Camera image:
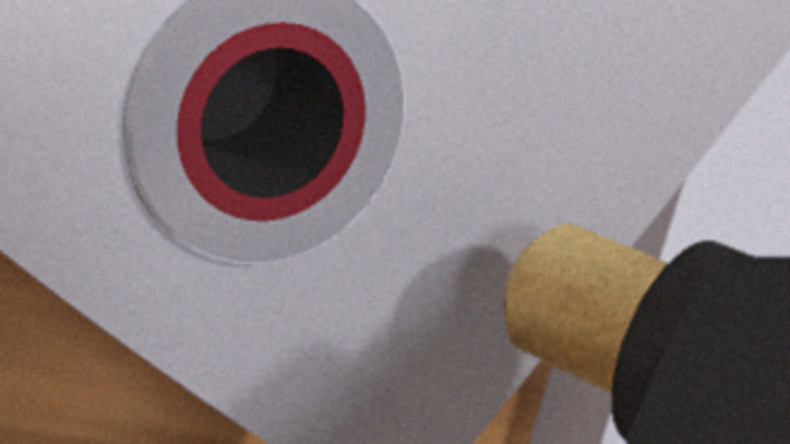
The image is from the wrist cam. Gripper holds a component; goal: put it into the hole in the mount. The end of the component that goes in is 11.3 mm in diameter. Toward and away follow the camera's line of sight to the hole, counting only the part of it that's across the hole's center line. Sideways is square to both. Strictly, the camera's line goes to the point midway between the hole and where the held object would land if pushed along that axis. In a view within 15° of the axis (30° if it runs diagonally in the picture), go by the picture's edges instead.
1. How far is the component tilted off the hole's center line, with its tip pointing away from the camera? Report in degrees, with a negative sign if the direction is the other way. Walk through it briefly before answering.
Tip at [533, 280]
10 mm back along its center line: [633, 325]
If it were straight, that would be at [605, 330]
The difference has a component of 25.2 px further from the camera
At about 9.05 px/mm, that's 25.2 / 9.05 = 2.8 mm
Its rear end leans asin(2.8 / 10) = 16° that way, so its tip points nearer to the camera
Answer: -16

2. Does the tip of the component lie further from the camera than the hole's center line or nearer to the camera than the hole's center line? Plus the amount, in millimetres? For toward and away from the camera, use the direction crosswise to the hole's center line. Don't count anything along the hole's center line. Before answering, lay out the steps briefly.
Tip at [533, 280], hole at [273, 123]
Gap along the axis ≈ 5.3 mm
Pushed straight in, it lands at [500, 257]
Its miss has a component of 261.6 px further from the camera
Scale that way ≈ 10.47 px/mm
Offset = 261.6 / 10.47 = 25.0 mm
Answer: further, 25.0 mm

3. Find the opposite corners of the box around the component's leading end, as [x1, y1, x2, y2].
[503, 236, 563, 325]

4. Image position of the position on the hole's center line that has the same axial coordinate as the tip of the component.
[300, 146]
